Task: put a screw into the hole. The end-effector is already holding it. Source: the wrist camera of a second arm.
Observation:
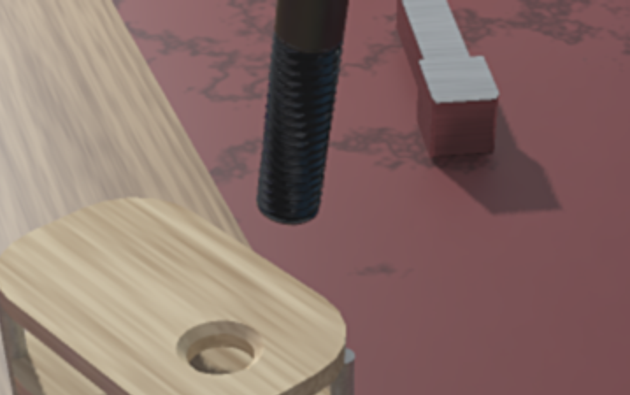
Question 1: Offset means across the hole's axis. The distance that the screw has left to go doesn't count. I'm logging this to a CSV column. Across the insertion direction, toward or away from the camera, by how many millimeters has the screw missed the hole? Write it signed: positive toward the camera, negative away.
-3.2
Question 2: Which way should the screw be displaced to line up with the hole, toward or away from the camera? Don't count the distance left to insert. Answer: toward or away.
toward
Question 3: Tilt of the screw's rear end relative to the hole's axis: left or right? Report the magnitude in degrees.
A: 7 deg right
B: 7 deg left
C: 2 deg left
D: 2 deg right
A
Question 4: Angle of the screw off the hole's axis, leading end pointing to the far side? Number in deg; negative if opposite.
+5
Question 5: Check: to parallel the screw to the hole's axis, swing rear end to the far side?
yes
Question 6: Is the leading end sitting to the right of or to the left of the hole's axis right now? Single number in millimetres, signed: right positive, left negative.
+13.9
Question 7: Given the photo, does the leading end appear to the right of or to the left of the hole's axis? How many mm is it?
right, 13.9 mm
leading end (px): (287, 206)
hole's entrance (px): (220, 347)
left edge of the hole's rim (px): (185, 348)
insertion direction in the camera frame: [0.00, 0.71, 0.70]
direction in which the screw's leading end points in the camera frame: [-0.13, 0.65, 0.75]
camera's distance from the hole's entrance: 29.4 cm
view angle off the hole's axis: 52 deg
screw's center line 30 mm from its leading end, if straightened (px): (284, 51)
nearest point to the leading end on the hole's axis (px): (211, 218)
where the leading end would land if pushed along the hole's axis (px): (291, 334)
